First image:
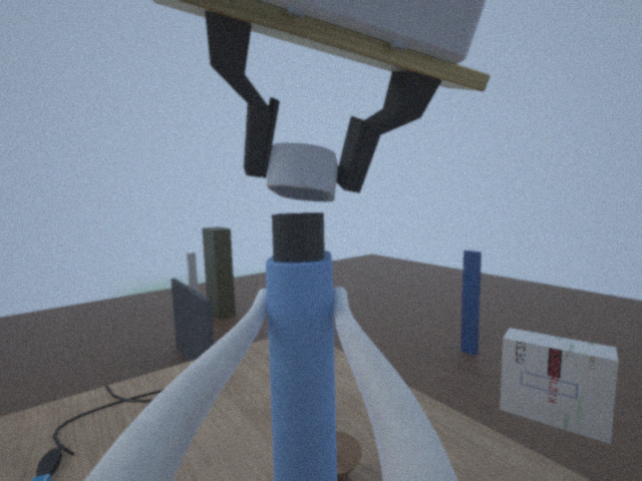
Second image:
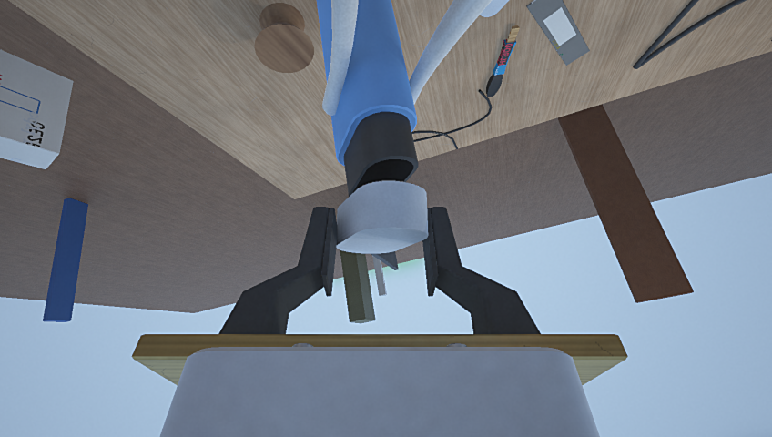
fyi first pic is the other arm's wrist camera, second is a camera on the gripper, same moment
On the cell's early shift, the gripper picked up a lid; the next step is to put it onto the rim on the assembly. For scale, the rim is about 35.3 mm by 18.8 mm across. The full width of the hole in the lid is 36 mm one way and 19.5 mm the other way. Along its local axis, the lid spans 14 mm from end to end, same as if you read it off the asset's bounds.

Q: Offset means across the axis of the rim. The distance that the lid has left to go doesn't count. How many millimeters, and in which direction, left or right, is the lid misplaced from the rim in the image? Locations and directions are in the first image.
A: 1.5 mm, right
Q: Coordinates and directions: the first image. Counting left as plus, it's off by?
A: -1.5 mm
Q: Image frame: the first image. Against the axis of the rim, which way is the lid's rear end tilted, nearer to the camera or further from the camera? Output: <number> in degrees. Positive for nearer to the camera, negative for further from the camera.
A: -5
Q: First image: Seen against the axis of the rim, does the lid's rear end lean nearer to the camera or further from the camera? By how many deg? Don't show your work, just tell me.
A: further, 5°
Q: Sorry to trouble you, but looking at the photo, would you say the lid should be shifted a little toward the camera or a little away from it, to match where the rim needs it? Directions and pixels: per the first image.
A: toward
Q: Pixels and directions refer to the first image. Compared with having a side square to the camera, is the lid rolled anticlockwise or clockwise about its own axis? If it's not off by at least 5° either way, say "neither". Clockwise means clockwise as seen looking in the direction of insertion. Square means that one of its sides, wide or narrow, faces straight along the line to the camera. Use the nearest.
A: clockwise
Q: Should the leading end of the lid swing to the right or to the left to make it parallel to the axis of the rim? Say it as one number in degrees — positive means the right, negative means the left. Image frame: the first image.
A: 7
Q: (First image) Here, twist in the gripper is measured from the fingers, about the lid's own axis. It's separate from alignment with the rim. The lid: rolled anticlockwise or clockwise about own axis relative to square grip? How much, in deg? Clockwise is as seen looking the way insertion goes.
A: clockwise, 25°
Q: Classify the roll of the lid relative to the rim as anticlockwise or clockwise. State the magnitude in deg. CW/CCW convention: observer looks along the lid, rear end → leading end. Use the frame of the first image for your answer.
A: clockwise, 5°
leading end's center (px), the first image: (302,194)
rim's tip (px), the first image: (299,213)
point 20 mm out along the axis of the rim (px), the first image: (297,160)
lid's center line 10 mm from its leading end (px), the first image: (305,169)
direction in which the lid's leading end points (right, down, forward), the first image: [-0.10, 1.00, -0.01]
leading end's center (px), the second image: (379,202)
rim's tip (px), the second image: (381,182)
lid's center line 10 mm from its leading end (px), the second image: (379,229)
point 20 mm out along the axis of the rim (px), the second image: (390,235)
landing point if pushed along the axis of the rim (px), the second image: (376,184)
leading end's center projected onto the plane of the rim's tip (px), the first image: (303,213)
